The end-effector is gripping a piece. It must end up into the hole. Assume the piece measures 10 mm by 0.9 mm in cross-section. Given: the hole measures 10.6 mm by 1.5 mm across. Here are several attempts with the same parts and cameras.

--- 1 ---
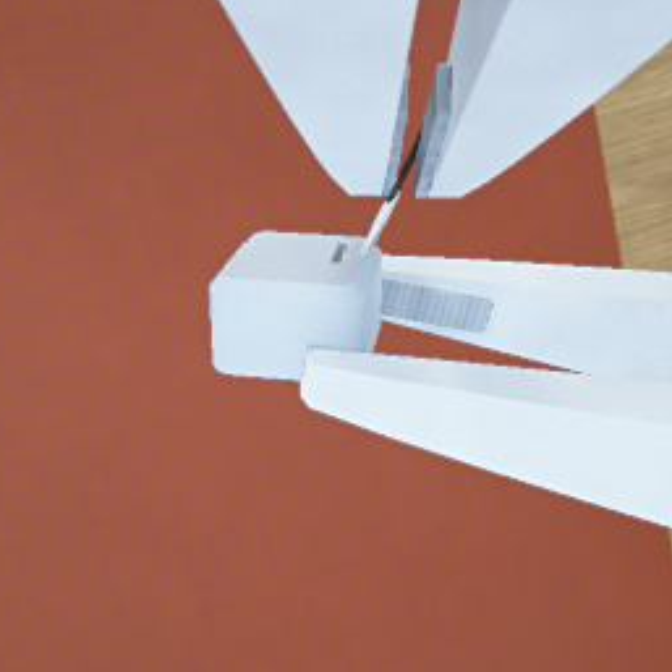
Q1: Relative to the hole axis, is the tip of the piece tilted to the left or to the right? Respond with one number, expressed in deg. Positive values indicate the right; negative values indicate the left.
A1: -23
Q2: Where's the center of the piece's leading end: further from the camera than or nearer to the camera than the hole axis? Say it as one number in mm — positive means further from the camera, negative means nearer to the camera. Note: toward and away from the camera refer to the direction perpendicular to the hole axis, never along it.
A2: -2
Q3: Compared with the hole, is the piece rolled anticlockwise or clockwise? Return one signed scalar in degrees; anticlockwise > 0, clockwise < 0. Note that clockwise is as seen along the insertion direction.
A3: -6
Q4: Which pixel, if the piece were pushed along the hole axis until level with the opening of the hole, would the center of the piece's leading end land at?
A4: (368, 256)
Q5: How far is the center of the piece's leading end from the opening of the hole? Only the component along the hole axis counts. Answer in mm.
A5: 2 mm

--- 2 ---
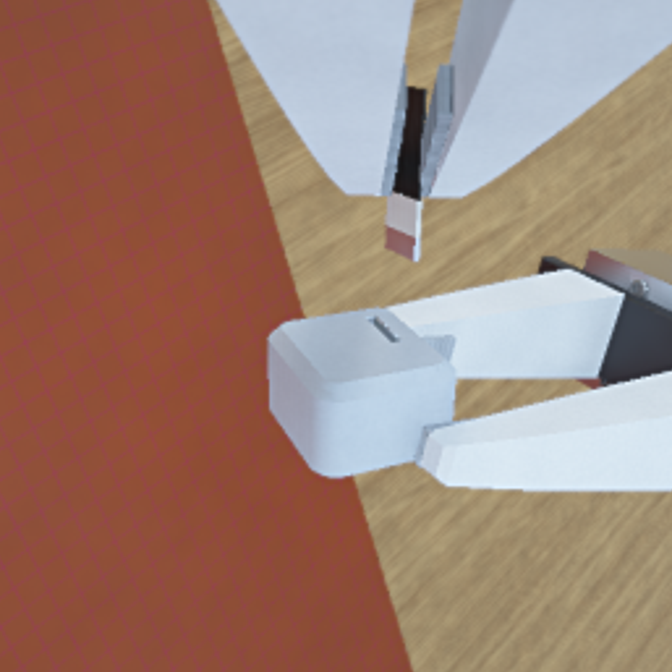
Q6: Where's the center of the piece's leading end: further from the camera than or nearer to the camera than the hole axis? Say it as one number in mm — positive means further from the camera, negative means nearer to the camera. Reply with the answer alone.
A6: -3
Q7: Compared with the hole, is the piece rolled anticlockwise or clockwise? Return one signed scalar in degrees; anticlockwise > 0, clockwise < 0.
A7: +2
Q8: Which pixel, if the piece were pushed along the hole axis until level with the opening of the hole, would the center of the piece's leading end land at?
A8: (397, 336)
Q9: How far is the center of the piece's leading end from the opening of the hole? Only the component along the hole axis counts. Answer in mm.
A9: 15 mm

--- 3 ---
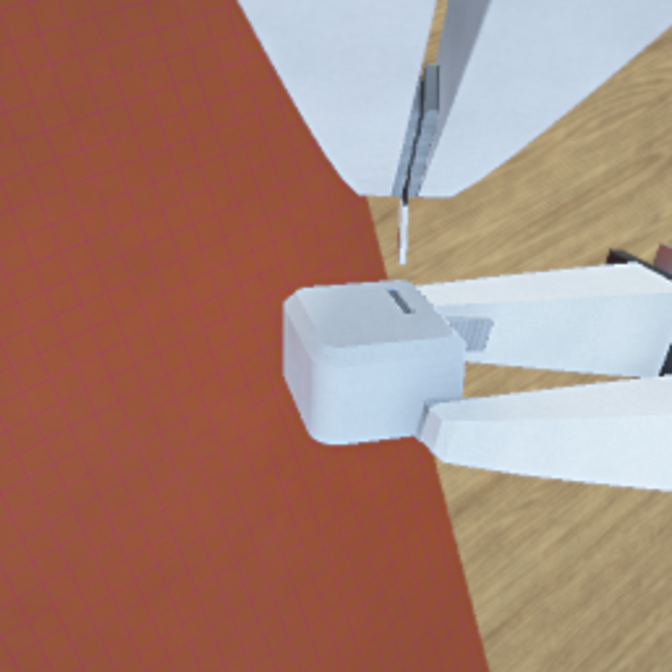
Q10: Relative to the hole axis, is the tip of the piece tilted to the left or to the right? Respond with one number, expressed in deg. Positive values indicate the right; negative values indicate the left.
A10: 0
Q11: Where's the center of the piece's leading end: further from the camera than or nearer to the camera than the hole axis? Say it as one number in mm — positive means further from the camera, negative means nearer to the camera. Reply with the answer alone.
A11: 0
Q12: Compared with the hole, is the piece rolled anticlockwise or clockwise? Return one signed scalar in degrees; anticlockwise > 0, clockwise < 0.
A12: -16
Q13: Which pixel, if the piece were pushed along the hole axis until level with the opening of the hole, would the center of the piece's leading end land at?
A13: (398, 300)
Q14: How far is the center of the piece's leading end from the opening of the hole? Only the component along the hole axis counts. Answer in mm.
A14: 9 mm

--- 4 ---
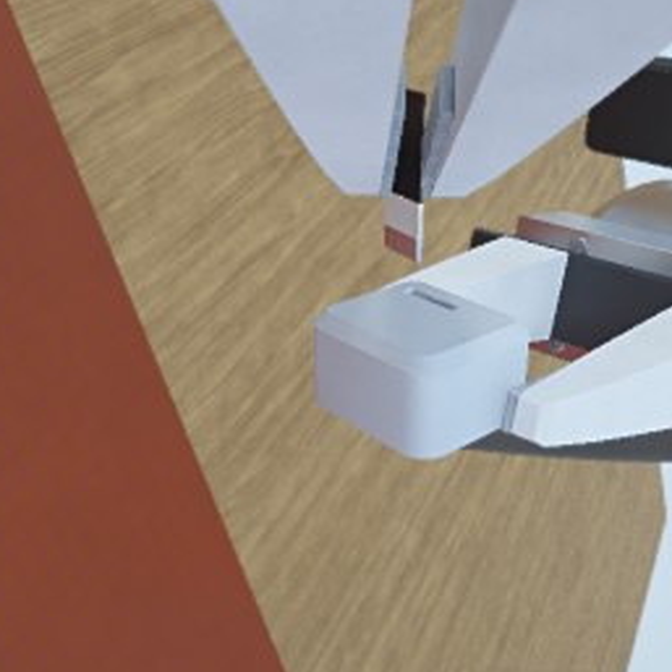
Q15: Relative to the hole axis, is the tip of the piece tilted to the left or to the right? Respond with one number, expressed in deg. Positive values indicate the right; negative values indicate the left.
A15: 0
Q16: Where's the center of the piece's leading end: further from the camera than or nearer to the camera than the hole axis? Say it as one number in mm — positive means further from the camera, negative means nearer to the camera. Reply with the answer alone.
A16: +4
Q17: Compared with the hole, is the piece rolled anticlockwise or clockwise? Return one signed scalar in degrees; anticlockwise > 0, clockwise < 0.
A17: -11
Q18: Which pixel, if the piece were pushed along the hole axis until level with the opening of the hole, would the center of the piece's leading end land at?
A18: (401, 290)
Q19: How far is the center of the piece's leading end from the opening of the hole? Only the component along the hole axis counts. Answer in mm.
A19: 7 mm

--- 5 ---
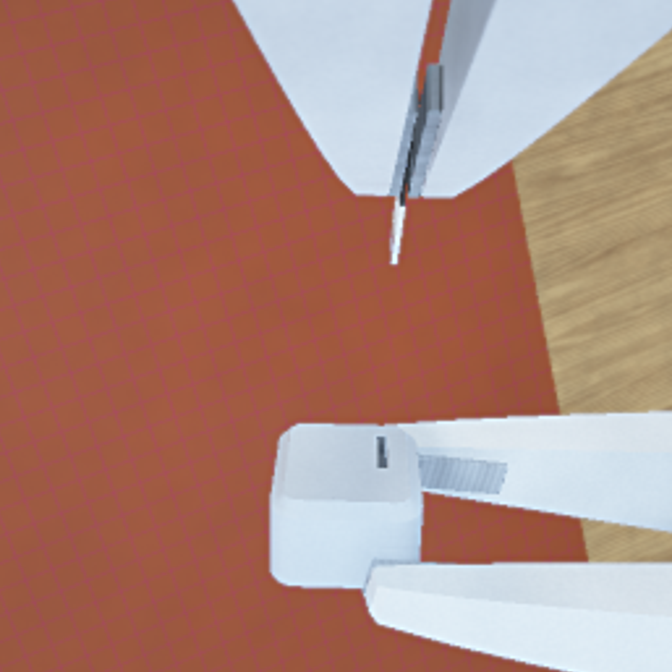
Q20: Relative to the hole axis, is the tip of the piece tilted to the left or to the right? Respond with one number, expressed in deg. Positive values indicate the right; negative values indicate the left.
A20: -5
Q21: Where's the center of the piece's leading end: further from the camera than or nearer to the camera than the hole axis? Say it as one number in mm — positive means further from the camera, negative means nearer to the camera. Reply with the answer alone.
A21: +3
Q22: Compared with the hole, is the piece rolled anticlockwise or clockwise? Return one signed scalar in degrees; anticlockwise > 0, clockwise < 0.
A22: 0
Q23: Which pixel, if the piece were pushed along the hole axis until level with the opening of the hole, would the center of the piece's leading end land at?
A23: (384, 441)
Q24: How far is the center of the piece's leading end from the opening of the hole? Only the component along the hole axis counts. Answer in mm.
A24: 37 mm

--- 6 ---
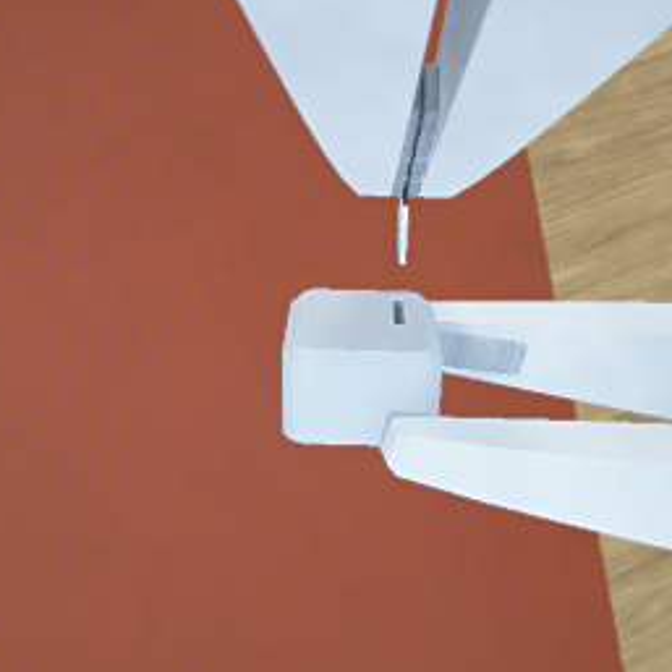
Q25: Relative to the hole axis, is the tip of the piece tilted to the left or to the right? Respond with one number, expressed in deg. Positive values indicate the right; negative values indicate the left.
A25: 0
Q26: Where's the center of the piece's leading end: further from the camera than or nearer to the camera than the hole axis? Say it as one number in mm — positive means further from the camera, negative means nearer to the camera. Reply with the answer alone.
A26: 0
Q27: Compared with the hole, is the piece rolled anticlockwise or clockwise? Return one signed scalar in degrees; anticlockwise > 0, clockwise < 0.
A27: 0
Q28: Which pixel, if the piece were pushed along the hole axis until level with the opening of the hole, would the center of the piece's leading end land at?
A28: (398, 310)
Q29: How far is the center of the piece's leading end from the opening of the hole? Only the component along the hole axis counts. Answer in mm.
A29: 11 mm

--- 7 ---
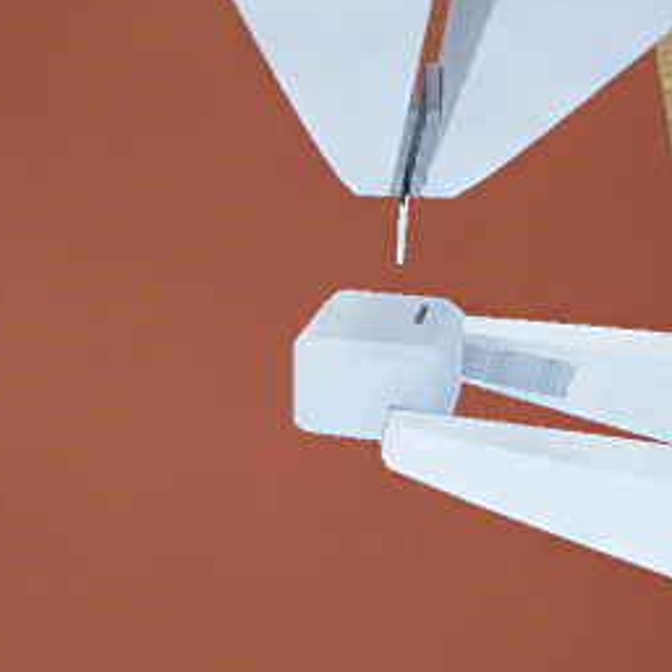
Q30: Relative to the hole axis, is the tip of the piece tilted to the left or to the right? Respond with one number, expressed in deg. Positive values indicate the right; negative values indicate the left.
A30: -1
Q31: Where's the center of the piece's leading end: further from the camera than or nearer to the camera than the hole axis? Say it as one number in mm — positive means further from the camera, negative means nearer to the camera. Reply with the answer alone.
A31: -1
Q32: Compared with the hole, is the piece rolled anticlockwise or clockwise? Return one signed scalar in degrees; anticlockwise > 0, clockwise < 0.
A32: +7
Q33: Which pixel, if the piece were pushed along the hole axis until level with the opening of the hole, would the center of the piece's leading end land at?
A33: (399, 314)
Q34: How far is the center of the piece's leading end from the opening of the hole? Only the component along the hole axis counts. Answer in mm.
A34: 11 mm

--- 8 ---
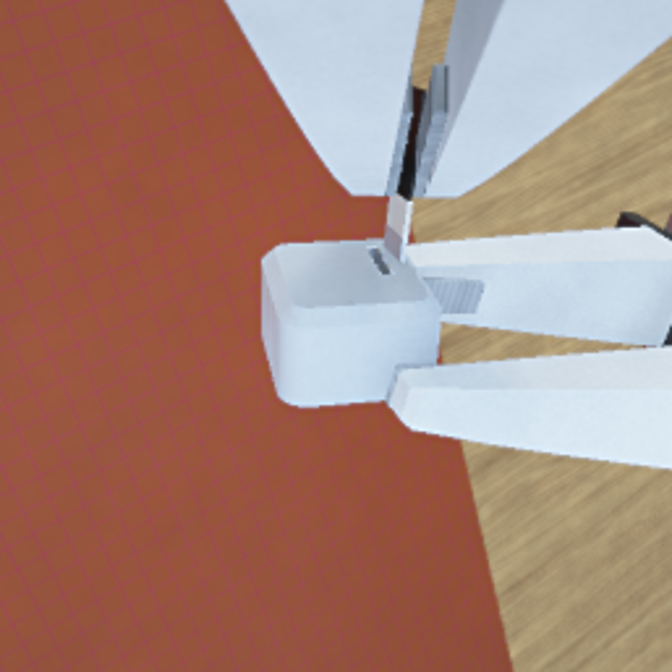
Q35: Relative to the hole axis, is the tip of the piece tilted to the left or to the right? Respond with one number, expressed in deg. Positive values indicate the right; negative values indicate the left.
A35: -4
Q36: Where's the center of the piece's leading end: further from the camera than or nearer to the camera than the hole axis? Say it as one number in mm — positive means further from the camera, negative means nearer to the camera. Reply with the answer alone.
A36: +1
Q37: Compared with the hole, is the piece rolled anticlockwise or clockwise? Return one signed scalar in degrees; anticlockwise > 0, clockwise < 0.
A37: +1
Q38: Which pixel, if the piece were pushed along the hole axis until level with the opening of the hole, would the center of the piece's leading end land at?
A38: (393, 258)
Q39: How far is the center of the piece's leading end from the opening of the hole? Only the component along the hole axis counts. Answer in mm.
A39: 1 mm
